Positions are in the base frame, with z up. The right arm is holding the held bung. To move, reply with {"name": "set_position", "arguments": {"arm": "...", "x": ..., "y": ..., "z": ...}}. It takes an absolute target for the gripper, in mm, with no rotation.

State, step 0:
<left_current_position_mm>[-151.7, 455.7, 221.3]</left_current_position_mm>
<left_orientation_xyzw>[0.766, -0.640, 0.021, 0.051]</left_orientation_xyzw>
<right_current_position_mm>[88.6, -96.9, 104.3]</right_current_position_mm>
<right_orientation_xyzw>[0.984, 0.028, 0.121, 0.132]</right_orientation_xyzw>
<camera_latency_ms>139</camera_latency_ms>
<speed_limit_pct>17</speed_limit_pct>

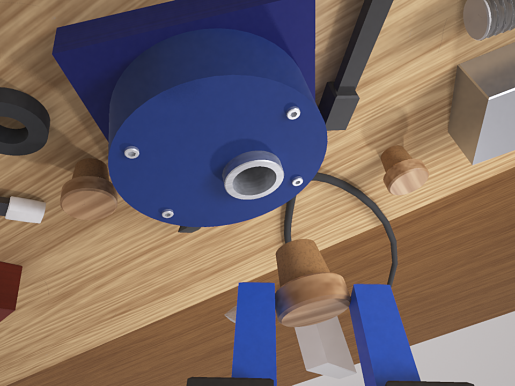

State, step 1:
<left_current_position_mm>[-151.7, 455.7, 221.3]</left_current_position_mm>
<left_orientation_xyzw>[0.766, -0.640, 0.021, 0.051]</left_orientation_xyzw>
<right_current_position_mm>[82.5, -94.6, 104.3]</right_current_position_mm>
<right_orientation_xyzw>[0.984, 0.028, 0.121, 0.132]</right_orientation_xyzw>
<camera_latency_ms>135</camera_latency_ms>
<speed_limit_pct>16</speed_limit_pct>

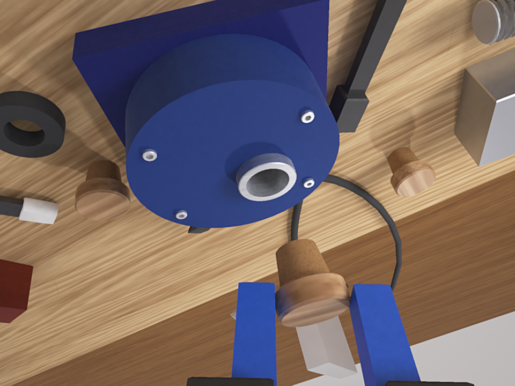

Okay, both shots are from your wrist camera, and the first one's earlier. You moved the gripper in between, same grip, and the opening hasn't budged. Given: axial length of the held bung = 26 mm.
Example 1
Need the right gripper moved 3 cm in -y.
{"name": "set_position", "arguments": {"arm": "right", "x": 82.5, "y": -124.6, "z": 104.3}}

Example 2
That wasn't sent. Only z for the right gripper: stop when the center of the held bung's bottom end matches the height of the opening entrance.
{"name": "set_position", "arguments": {"arm": "right", "x": 82.5, "y": -94.6, "z": 71.3}}
